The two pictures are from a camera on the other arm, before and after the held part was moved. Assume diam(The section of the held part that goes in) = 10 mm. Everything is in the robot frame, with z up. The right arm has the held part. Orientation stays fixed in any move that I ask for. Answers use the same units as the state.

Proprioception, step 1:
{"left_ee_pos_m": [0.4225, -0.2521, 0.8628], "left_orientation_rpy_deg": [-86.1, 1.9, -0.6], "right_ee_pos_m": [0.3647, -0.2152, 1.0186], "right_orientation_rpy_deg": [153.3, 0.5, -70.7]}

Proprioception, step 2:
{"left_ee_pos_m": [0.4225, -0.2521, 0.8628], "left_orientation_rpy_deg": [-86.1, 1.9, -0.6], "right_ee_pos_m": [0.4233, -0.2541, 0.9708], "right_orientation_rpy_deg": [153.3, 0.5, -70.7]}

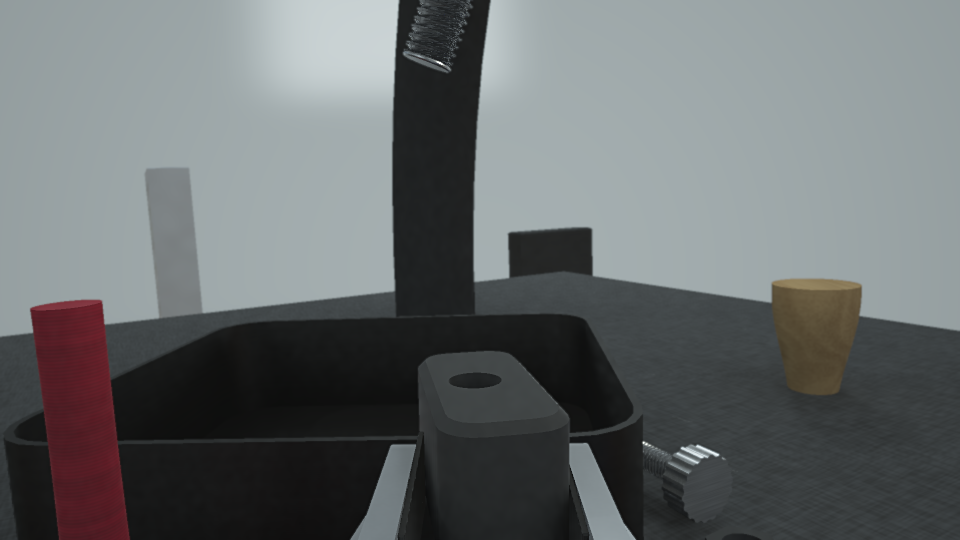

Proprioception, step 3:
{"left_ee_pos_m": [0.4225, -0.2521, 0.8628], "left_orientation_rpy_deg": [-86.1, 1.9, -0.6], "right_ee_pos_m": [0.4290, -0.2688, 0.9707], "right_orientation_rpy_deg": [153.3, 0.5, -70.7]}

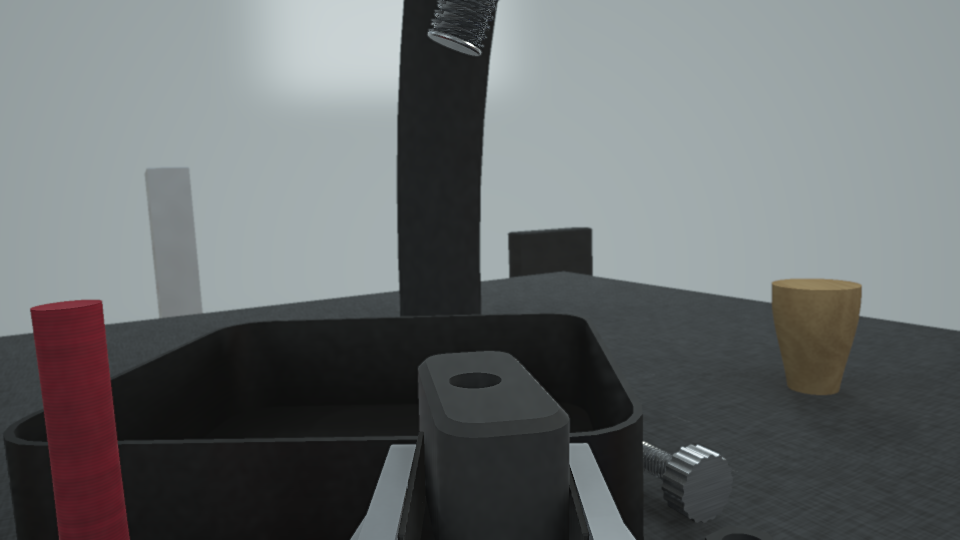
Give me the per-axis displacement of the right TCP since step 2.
[0.0057, -0.0147, -0.0001]

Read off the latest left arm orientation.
[-86.1, 1.9, -0.6]
